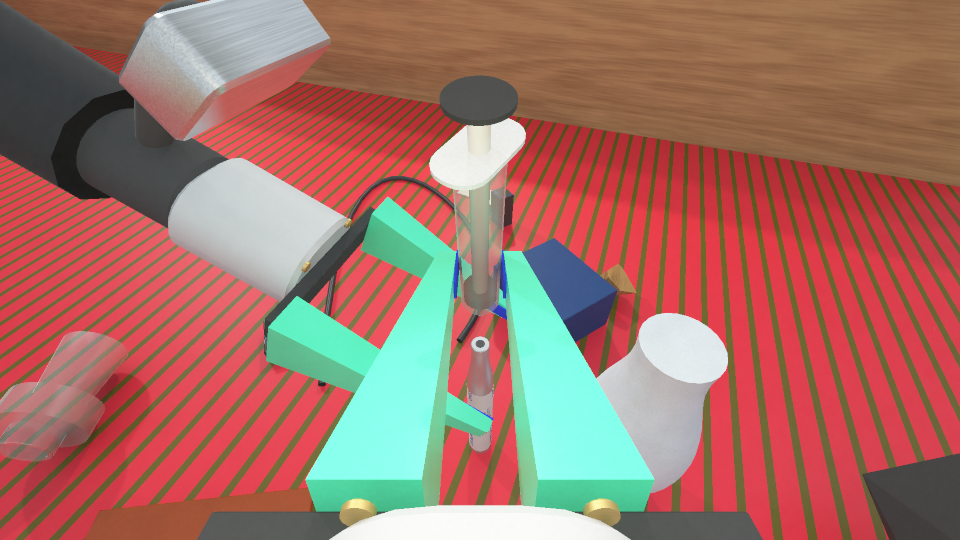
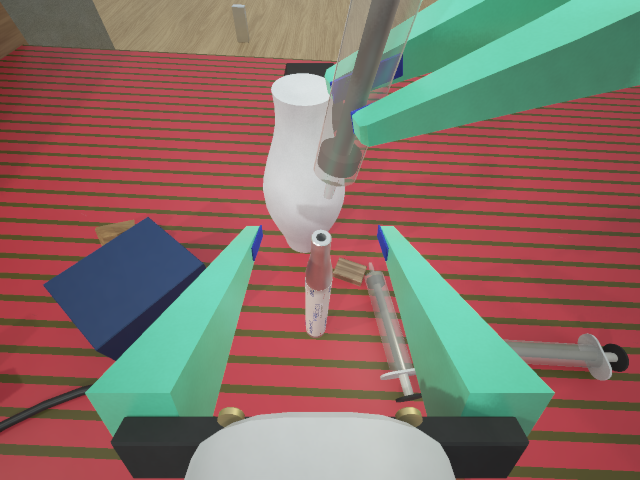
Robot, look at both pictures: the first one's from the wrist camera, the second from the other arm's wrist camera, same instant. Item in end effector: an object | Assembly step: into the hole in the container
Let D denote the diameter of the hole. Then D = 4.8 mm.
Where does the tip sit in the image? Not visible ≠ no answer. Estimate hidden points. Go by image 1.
[480, 313]

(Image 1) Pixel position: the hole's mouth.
[480, 343]

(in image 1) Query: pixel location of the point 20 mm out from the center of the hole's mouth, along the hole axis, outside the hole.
[480, 318]

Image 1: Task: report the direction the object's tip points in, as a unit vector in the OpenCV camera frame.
[0.00, 0.58, 0.81]

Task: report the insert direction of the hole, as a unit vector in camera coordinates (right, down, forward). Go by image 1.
[0.00, 0.71, 0.70]

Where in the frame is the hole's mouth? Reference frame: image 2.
[321, 237]

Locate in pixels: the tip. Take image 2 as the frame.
[327, 196]

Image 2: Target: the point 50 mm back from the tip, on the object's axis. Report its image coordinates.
[369, 56]

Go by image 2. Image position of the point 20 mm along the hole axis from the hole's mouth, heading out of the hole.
[323, 207]

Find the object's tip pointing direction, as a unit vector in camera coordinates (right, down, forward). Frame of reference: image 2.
[-0.20, 0.62, 0.76]

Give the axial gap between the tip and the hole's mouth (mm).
26.0 mm

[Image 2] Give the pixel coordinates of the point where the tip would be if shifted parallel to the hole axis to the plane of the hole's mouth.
[324, 236]

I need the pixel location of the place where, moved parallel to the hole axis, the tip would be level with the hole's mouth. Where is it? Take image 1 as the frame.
[480, 346]

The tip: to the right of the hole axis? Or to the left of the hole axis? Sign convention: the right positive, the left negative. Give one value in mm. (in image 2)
1.6

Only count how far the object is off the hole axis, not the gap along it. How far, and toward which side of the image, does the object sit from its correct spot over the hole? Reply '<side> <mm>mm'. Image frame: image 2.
right 1.6mm

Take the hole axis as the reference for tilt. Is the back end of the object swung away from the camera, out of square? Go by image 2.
Yes

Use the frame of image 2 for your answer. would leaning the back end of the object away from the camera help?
no

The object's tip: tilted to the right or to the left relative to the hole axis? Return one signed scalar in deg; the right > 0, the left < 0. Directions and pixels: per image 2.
-9

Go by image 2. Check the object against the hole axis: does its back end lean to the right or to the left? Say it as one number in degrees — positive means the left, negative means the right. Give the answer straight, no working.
-9

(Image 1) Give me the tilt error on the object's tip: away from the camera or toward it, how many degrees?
Away from the camera, 10°

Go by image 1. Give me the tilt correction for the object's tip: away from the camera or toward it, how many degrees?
Toward the camera, 10°
